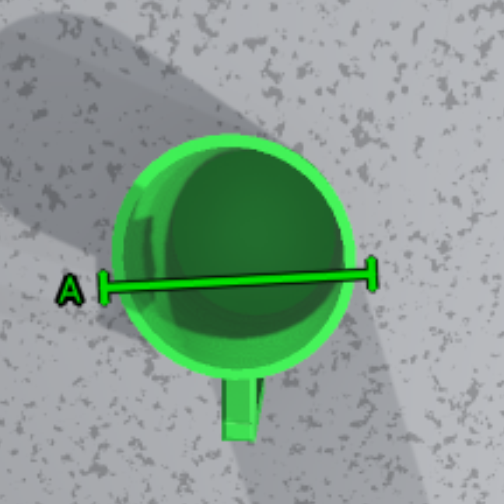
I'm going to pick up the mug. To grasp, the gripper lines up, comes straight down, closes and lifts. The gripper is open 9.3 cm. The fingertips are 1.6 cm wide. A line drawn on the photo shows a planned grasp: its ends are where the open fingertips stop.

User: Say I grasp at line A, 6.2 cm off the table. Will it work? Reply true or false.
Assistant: true
